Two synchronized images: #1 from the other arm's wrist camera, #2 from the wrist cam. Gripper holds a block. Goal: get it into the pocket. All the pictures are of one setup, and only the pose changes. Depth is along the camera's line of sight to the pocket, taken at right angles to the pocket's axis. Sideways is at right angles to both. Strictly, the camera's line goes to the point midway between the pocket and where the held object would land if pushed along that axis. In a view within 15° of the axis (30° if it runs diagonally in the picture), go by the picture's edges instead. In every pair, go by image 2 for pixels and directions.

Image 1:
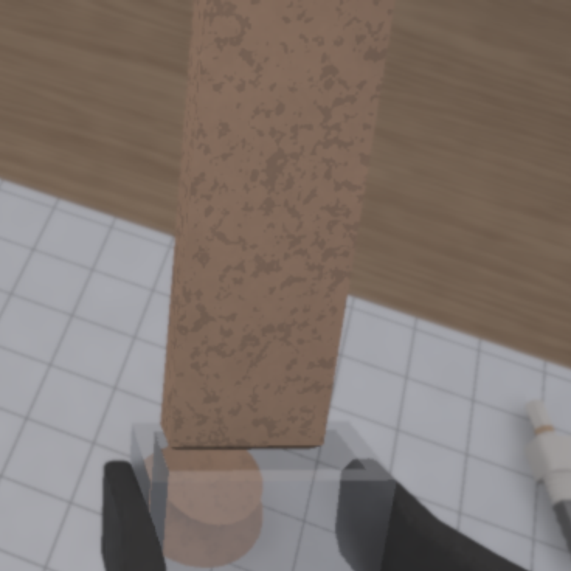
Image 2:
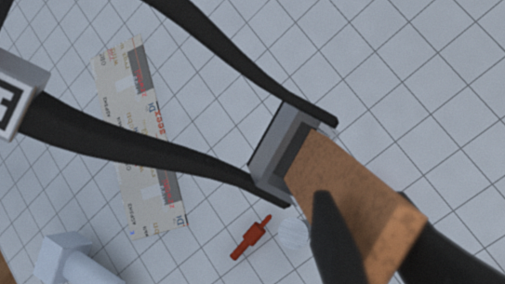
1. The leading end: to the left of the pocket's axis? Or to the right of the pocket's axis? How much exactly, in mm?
Right, 1.9 mm

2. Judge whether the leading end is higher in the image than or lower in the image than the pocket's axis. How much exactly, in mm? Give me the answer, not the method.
Higher, 0.7 mm
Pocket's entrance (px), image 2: (298, 159)
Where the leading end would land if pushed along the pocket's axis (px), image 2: (304, 157)
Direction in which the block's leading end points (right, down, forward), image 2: [-0.01, -0.20, 0.98]

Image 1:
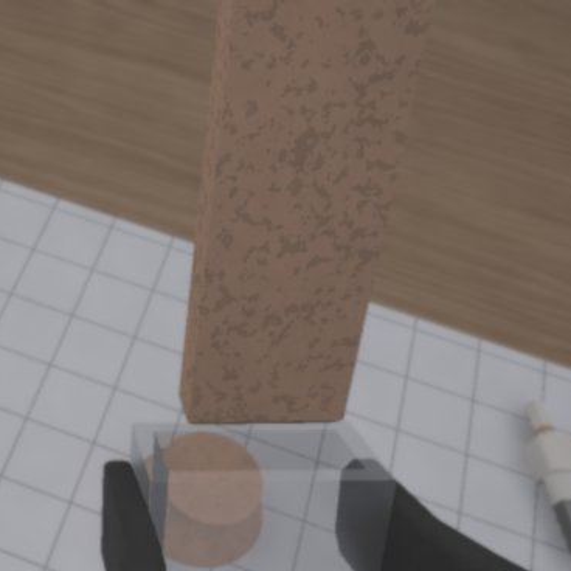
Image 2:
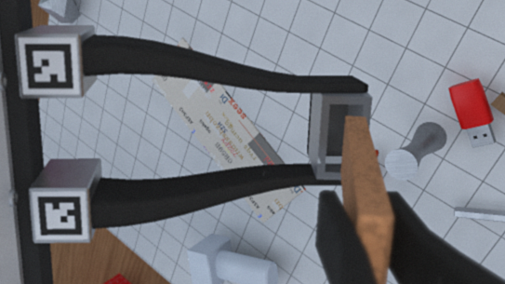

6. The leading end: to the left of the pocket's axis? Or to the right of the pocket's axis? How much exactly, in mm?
Right, 2.0 mm

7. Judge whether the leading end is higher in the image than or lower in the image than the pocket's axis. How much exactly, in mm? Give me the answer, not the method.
Lower, 0.4 mm
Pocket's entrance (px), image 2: (343, 139)
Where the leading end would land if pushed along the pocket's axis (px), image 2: (350, 140)
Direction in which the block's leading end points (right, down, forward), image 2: [0.22, -0.28, 0.94]

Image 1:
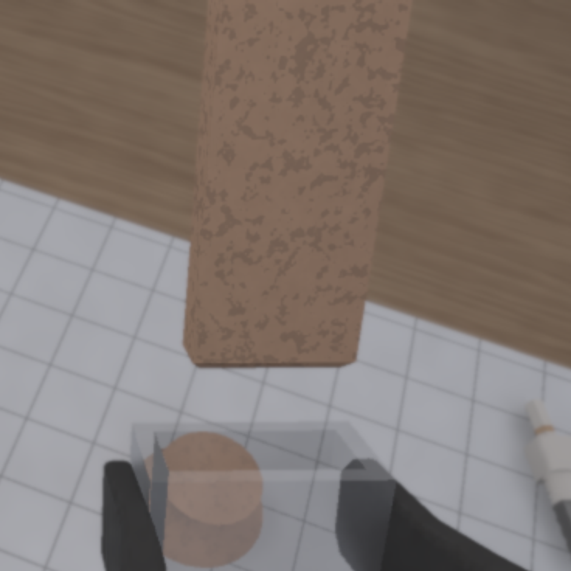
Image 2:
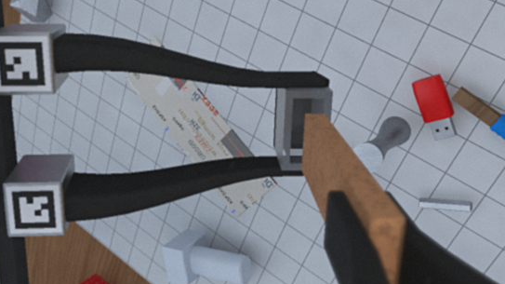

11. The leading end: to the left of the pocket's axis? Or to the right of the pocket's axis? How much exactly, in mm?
0.0 mm

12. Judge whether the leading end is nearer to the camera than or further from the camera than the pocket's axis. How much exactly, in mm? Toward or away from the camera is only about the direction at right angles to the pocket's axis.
0.0 mm
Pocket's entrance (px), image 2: (306, 131)
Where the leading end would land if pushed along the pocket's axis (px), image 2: (306, 131)
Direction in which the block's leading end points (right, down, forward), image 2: [0.03, -0.29, 0.96]

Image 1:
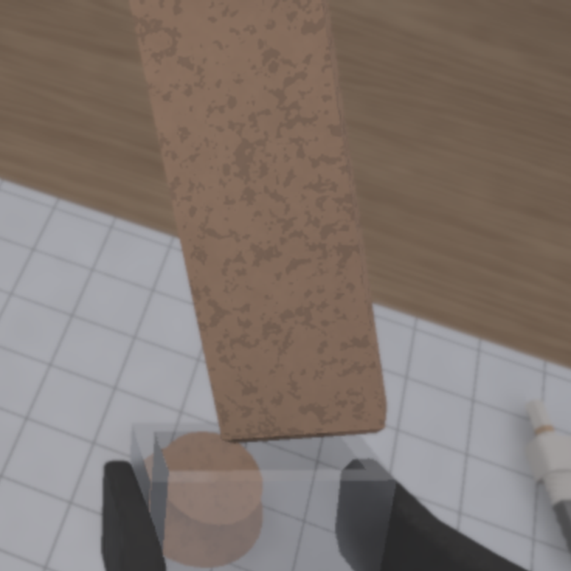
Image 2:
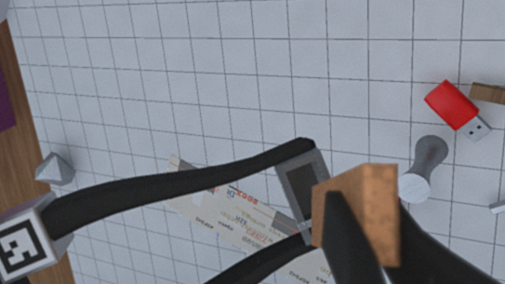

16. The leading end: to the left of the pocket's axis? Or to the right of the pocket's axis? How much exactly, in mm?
Right, 2.0 mm

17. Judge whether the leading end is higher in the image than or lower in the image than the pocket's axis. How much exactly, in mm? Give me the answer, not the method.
Lower, 4.6 mm
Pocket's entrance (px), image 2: (313, 198)
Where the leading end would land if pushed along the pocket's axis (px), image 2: (319, 214)
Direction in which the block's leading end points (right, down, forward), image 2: [0.08, 0.13, 0.99]
